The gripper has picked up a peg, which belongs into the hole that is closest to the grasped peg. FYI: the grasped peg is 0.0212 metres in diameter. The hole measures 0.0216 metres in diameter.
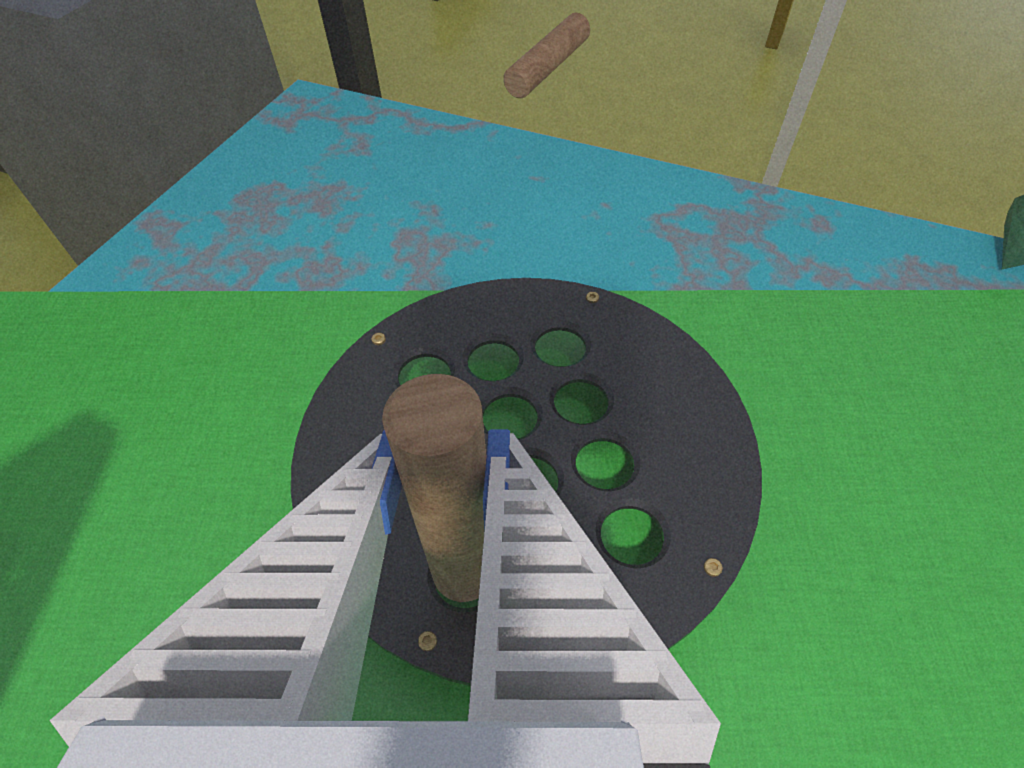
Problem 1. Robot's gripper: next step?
It's lined up and straight, so push it straight in.

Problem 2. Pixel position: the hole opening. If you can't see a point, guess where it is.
[465, 573]

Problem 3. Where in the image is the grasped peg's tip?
[465, 571]

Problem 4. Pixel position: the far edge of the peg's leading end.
[460, 547]

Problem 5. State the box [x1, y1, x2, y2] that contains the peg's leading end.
[439, 547, 491, 597]

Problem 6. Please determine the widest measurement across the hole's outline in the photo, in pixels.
66 px

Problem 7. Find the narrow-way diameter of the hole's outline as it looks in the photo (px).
62 px

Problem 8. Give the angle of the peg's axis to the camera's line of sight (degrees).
21 degrees

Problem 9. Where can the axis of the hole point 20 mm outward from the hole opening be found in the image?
[460, 549]

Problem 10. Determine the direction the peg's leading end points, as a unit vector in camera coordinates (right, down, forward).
[0.01, 0.59, 0.80]

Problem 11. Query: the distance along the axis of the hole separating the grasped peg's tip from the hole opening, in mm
1.5 mm

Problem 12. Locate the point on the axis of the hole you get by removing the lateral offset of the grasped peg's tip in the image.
[465, 571]

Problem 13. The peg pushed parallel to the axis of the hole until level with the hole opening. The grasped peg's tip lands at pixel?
[465, 573]
